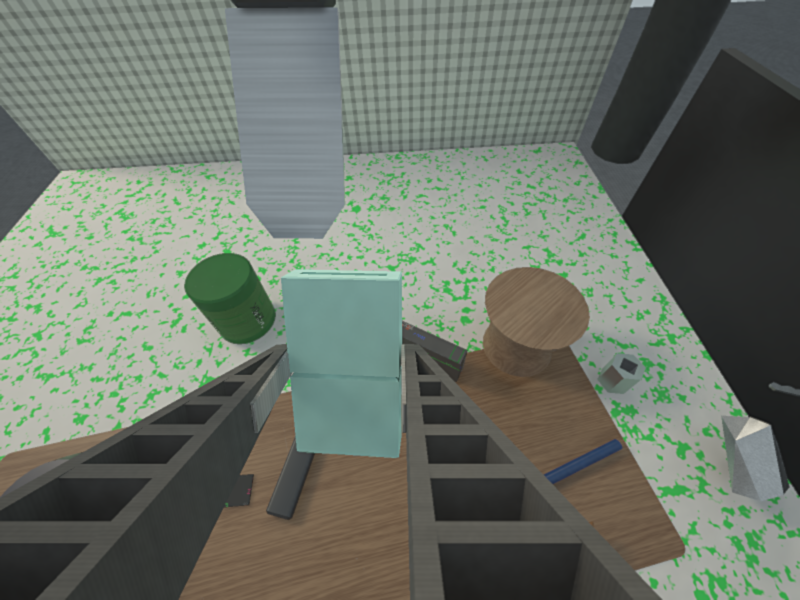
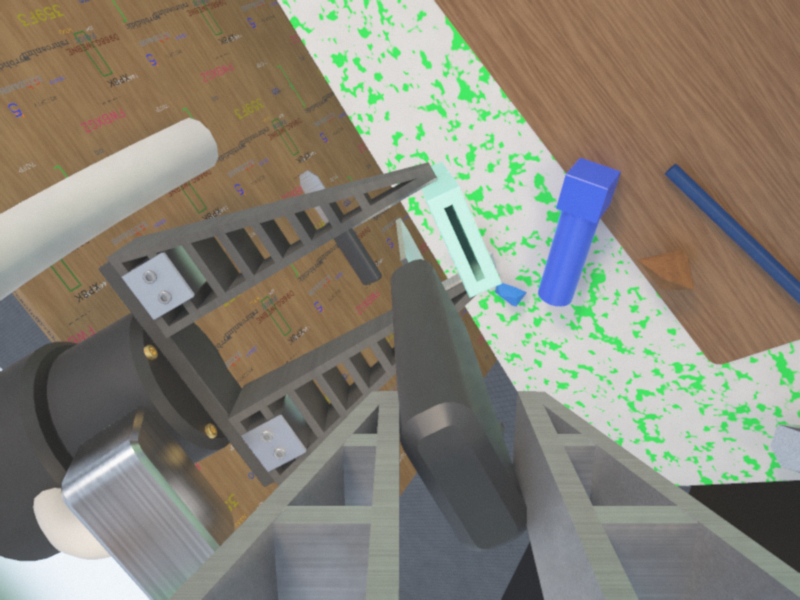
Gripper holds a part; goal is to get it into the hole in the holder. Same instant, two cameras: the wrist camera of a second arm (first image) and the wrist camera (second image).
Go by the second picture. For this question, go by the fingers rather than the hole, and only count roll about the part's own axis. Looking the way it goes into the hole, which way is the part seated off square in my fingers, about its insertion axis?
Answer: Counterclockwise
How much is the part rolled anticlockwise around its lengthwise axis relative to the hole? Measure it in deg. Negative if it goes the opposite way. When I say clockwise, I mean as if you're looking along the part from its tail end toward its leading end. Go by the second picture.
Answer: 3
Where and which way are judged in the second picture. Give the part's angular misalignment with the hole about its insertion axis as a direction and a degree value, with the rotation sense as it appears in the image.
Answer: anticlockwise 3 deg
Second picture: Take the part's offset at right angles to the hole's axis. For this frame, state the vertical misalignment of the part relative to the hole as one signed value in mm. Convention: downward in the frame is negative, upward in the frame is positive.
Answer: +1 mm
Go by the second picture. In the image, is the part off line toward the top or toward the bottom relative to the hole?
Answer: Toward the top
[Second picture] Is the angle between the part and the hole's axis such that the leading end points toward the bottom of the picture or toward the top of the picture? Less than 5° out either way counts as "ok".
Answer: ok
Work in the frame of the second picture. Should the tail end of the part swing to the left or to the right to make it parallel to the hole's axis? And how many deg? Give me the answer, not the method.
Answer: 0°
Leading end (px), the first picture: (298, 238)
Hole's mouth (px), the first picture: (343, 273)
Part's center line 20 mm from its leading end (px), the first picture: (292, 150)
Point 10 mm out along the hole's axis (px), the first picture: (342, 238)
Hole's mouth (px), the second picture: (464, 243)
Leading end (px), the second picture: (416, 249)
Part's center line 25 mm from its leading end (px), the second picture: (422, 275)
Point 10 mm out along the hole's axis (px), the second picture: (469, 252)
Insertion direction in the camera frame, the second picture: [-0.03, -0.32, 0.95]
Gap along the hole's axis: 11 mm
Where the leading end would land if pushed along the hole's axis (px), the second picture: (414, 239)
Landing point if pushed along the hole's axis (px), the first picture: (301, 283)
